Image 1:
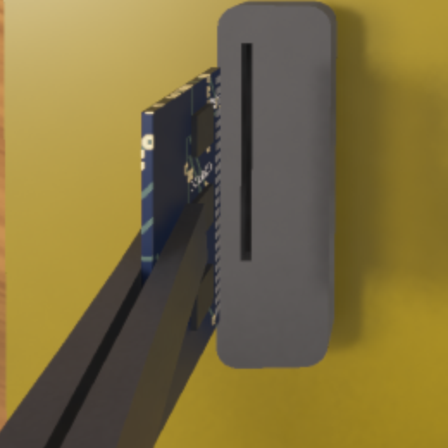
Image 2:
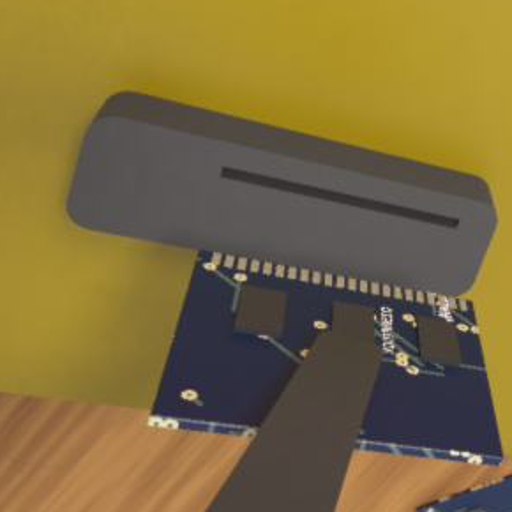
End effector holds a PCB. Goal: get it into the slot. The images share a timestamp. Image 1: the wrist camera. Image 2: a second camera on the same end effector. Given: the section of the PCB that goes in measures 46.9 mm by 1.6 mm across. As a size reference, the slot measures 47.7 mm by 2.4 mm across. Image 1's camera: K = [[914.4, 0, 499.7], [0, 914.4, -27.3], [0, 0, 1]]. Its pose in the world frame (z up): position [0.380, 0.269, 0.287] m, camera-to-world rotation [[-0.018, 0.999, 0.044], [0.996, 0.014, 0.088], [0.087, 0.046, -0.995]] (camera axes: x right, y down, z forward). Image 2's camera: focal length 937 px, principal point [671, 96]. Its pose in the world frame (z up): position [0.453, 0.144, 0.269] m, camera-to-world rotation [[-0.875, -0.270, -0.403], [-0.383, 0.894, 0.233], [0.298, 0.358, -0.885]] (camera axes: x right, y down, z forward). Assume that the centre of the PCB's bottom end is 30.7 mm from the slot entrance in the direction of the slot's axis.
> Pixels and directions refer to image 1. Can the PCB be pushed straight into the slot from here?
Yes. It's lined up and straight, so slide it straight in.
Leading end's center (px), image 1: [215, 194]
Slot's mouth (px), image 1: [246, 152]
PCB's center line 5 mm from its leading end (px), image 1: [209, 202]
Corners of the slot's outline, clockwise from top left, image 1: [241, 42], [252, 42], [251, 261], [240, 261]
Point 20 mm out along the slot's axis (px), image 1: [227, 177]
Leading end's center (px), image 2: [342, 279]
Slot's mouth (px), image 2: [345, 199]
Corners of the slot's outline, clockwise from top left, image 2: [222, 166], [460, 219], [456, 229], [219, 176]
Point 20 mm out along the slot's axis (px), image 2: [344, 248]
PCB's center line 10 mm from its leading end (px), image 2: [341, 311]
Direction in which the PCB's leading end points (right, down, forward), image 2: [-0.30, -0.35, 0.89]
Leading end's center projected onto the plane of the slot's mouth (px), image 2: [344, 200]
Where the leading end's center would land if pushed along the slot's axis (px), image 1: [247, 153]

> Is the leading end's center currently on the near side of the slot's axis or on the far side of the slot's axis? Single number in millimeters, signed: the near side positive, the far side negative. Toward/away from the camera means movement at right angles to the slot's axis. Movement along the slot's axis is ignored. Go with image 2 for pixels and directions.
-0.2
